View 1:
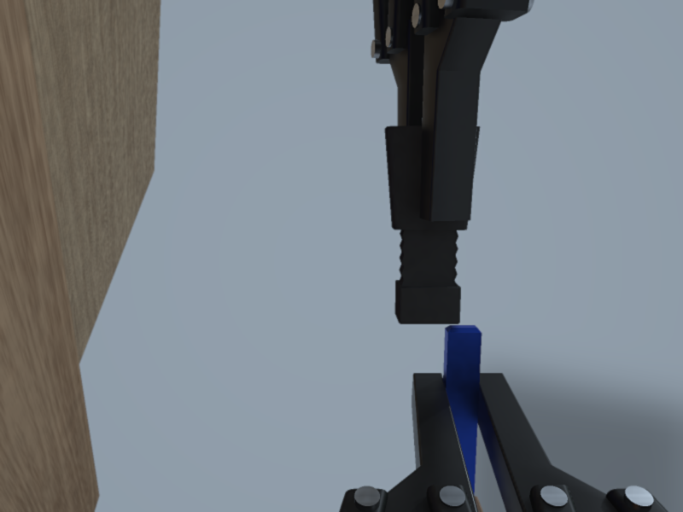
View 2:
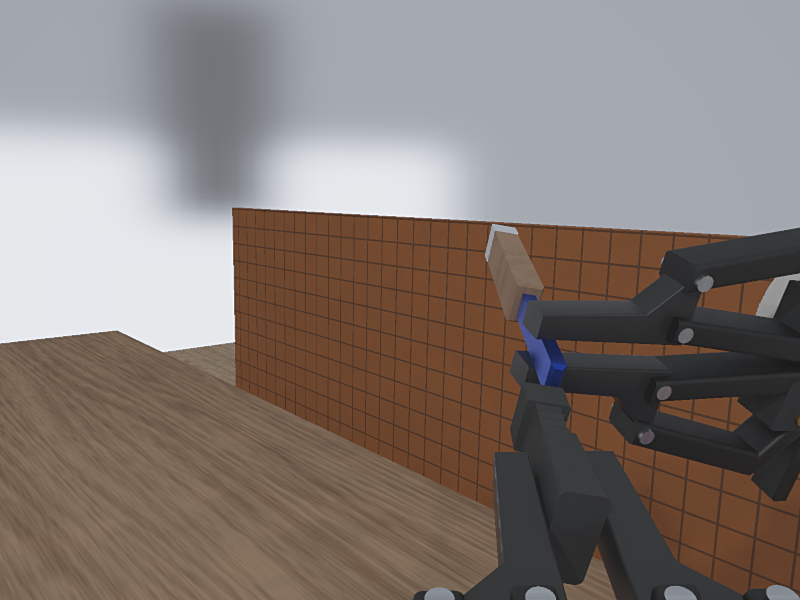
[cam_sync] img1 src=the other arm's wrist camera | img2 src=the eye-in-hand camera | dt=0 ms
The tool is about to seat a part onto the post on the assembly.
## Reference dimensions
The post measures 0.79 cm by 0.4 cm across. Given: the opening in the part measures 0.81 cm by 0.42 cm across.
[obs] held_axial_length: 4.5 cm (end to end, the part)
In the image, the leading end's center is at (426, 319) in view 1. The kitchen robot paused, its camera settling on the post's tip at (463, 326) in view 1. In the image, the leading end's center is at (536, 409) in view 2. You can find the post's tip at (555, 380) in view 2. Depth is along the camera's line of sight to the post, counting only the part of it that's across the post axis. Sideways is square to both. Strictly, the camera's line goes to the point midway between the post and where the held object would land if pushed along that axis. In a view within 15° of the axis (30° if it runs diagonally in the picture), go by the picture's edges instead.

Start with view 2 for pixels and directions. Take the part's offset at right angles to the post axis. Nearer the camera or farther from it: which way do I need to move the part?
Nearer the camera.
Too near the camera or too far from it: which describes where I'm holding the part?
Too far from it.
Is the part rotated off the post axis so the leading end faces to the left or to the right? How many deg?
right, 1°
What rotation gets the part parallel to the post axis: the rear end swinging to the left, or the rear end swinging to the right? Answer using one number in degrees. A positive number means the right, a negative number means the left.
+1
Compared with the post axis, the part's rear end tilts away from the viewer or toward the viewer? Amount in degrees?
toward, 1°
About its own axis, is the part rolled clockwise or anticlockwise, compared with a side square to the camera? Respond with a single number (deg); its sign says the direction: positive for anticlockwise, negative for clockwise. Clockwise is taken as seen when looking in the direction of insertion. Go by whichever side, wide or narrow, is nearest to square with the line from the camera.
-27
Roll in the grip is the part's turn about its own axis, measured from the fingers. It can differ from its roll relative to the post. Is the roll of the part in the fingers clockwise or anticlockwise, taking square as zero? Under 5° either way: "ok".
clockwise
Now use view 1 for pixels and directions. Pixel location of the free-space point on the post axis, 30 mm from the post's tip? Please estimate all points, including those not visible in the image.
(468, 198)
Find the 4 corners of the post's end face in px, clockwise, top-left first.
(449, 325), (474, 325), (476, 327), (451, 327)
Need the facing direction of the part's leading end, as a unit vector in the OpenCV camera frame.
[0.00, 0.99, 0.15]
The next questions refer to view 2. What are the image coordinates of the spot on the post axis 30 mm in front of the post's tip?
(585, 455)
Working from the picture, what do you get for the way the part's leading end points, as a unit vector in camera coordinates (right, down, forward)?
[0.04, -0.39, 0.92]
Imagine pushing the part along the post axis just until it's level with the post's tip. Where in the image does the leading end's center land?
(535, 407)
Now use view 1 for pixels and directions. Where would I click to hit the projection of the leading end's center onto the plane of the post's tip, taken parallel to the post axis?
(426, 322)
